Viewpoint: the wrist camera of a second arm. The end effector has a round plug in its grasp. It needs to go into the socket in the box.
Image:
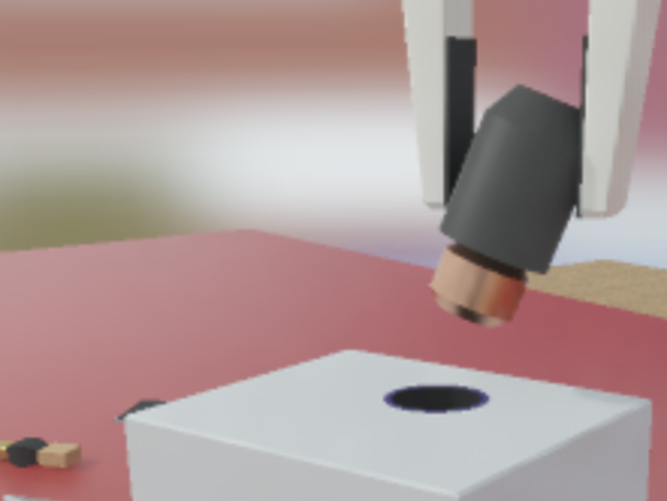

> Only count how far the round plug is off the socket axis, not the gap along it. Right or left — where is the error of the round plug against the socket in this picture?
Right

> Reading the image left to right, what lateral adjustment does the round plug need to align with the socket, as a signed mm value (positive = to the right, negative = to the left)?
-6.2 mm

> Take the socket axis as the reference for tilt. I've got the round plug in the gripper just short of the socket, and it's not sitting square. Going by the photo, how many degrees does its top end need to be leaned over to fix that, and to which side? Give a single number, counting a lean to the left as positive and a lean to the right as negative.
22°

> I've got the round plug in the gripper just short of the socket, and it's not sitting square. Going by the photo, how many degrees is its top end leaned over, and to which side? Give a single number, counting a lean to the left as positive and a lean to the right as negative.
-22°

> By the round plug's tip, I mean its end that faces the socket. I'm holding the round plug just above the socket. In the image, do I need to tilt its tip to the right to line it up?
Yes
